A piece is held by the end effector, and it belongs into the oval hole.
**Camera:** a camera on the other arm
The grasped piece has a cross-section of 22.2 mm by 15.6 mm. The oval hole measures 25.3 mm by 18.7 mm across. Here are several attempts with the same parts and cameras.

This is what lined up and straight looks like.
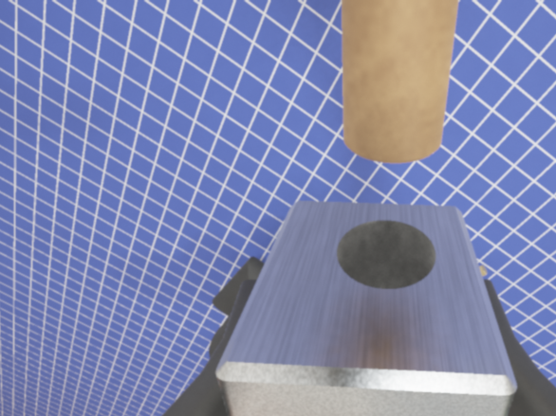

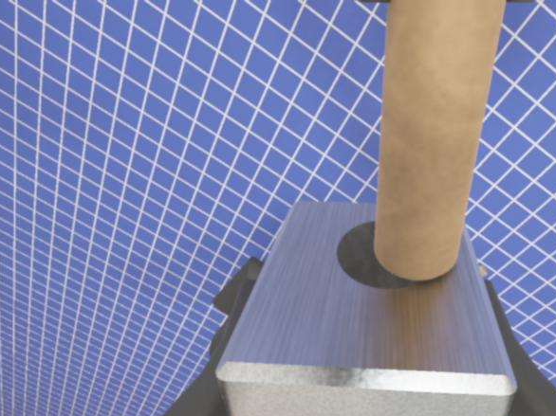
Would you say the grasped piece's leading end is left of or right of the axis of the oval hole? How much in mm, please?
right, 5.5 mm

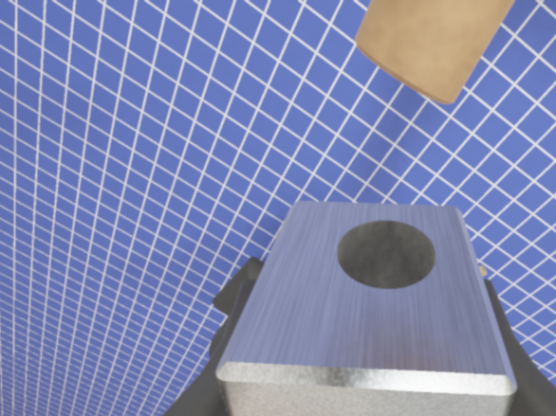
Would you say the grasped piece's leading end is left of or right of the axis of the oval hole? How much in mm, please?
right, 1.0 mm
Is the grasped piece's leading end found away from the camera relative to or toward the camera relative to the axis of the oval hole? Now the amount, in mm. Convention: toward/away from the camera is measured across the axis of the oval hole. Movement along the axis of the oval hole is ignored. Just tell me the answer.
toward, 2.3 mm

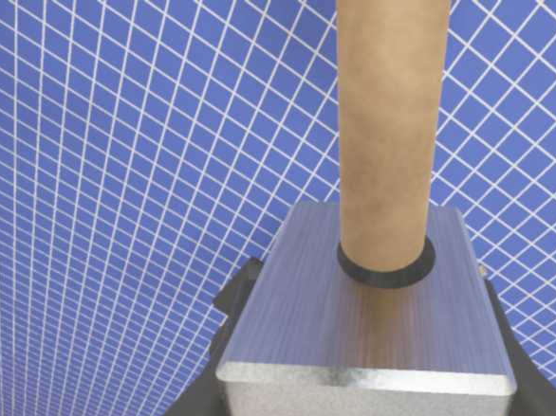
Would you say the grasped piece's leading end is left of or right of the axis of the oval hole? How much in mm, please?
left, 0.9 mm
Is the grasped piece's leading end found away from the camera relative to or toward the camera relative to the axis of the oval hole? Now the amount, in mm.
away, 1.0 mm

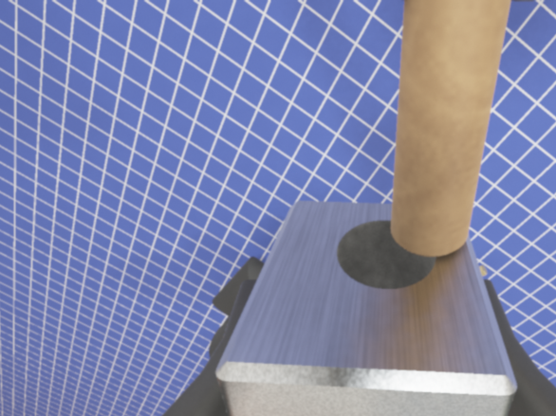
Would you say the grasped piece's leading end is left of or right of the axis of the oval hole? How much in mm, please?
right, 8.0 mm
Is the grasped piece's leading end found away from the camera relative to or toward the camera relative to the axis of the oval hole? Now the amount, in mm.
away, 8.7 mm

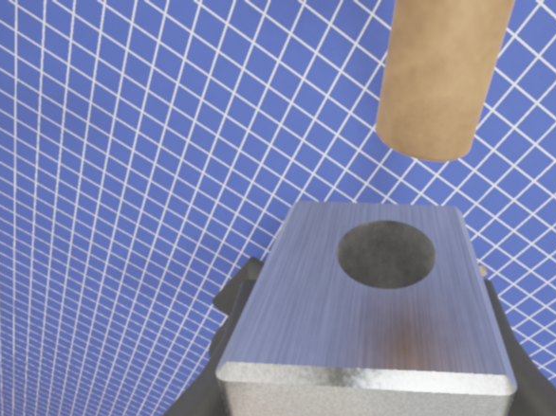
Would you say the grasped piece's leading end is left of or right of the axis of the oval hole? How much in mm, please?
right, 4.8 mm
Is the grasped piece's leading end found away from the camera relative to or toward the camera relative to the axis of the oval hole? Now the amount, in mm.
away, 1.6 mm

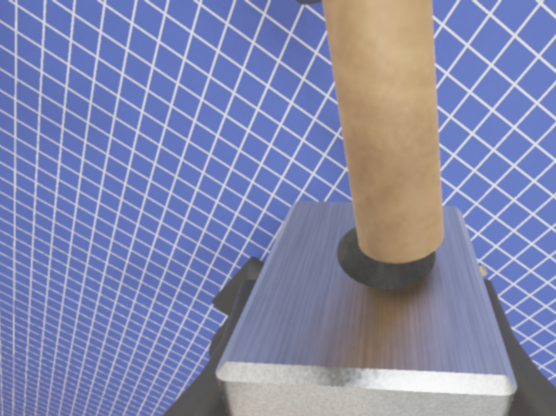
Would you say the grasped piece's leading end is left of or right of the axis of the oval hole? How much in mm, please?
right, 2.6 mm
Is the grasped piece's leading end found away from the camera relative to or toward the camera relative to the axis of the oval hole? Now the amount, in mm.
toward, 0.1 mm

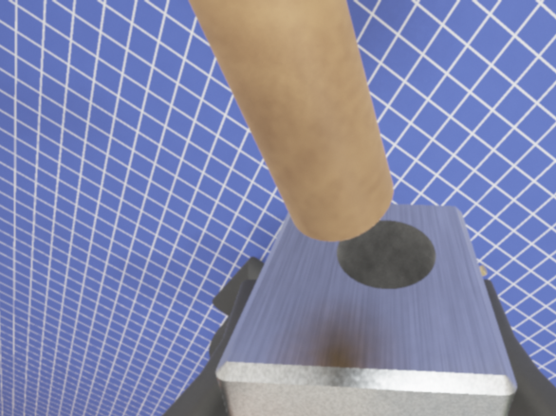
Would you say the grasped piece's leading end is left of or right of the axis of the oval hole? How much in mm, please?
left, 7.5 mm
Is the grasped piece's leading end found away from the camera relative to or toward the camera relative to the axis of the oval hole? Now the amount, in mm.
toward, 10.7 mm
